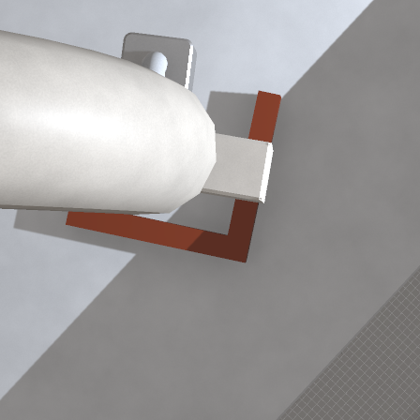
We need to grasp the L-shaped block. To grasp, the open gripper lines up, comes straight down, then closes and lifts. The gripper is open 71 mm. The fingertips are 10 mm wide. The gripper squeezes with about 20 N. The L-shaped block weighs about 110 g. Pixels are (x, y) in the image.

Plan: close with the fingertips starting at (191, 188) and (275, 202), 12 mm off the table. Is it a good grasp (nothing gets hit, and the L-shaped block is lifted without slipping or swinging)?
Yes.
